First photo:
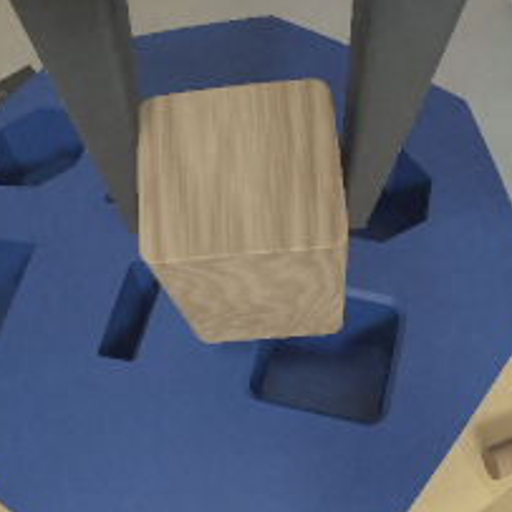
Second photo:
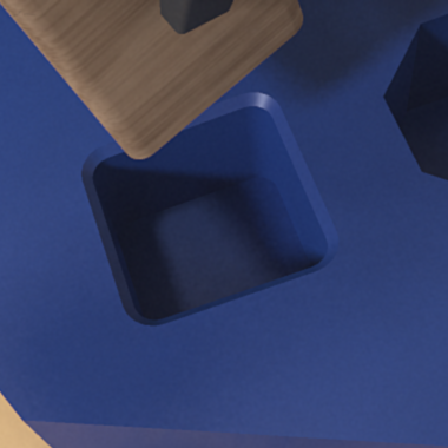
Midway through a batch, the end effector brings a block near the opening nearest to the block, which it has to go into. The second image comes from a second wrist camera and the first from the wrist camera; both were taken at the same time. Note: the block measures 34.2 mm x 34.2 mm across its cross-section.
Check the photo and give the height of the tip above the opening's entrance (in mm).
30
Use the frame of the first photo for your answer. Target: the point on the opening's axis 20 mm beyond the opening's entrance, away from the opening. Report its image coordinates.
(330, 310)
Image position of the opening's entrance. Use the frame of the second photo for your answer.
(203, 204)
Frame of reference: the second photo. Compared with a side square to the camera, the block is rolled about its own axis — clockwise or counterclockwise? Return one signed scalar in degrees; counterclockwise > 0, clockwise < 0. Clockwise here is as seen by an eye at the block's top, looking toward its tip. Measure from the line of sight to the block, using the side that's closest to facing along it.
9
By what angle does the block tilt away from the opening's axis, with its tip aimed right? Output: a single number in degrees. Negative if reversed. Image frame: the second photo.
12
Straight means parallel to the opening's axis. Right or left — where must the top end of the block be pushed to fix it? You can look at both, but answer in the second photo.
It must be pushed to the right.
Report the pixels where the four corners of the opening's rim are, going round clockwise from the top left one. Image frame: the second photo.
(85, 160), (264, 94), (335, 254), (138, 322)
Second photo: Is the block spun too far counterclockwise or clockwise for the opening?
Counterclockwise
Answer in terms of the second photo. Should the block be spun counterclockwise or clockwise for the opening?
Clockwise
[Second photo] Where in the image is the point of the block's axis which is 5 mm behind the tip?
(153, 15)
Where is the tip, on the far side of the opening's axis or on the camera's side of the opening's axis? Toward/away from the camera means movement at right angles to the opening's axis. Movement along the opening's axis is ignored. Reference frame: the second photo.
Far side
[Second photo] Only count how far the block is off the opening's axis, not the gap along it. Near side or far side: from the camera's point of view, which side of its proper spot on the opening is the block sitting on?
Far side
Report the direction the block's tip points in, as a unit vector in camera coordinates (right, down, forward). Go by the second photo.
[0.42, 0.29, 0.86]
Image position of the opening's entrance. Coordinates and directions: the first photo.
(326, 346)
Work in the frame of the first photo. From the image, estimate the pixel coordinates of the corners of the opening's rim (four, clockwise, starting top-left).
(276, 278), (402, 304), (380, 422), (245, 391)
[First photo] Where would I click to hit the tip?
(265, 270)
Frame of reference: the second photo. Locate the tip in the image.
(164, 32)
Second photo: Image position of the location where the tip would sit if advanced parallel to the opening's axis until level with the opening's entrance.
(186, 131)
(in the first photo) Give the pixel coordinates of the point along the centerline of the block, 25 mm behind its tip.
(254, 227)
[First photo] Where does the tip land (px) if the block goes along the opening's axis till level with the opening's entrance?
(269, 327)
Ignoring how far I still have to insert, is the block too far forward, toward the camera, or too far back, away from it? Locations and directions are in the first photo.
It's too far back.
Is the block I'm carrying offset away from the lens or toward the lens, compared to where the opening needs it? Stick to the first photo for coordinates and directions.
It's offset away from the lens.
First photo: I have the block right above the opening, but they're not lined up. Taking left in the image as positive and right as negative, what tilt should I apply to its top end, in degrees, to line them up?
-3°
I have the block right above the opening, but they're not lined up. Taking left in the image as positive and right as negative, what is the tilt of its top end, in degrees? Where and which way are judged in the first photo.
3°
